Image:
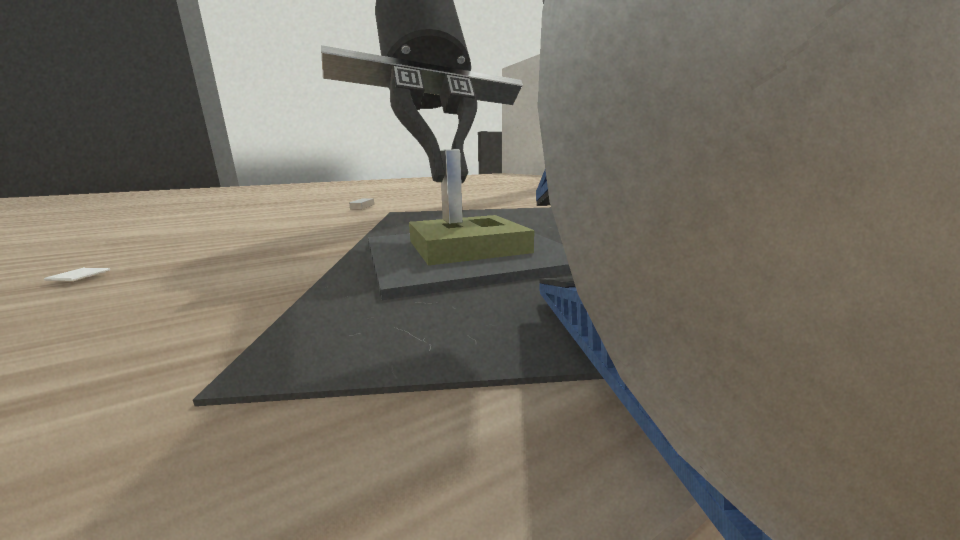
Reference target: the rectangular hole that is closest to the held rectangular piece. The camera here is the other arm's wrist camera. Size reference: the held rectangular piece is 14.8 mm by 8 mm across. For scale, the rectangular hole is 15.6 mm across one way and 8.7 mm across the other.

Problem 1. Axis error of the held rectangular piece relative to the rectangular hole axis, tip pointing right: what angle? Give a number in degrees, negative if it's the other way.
0
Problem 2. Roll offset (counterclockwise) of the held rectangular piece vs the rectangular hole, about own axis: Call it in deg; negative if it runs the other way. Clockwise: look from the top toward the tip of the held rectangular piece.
0
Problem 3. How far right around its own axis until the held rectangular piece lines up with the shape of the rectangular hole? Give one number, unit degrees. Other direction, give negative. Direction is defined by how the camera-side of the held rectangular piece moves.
0
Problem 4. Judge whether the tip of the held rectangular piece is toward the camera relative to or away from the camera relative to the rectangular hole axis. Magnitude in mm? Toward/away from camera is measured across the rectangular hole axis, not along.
Unclear from this view: probably between 12 mm toward and 1 mm away. A closer look or another angle would help.
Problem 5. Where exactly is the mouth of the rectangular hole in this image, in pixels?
(452, 225)
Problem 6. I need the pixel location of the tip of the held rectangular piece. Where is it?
(452, 221)
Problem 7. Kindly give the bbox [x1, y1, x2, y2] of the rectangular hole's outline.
[441, 222, 463, 228]
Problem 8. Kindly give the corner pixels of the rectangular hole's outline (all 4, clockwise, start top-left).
(441, 223), (455, 222), (463, 226), (448, 228)
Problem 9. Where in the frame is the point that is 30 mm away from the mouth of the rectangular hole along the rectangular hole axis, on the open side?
(449, 171)
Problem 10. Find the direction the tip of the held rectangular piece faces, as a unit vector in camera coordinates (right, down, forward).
[0.02, 0.96, 0.29]
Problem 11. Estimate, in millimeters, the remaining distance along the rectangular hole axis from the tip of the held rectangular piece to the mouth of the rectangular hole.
2 mm
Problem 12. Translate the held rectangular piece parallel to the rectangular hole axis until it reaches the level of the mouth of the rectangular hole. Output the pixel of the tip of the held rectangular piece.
(452, 225)
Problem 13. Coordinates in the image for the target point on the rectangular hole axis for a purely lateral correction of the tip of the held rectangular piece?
(451, 221)
